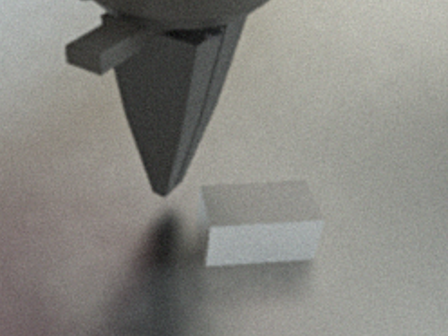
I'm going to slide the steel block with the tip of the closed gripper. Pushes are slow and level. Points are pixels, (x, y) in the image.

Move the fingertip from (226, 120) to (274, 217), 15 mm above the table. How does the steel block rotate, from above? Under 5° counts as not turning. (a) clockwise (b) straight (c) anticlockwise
a

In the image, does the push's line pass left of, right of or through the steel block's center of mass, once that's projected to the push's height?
Right of it

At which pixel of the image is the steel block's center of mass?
(256, 222)
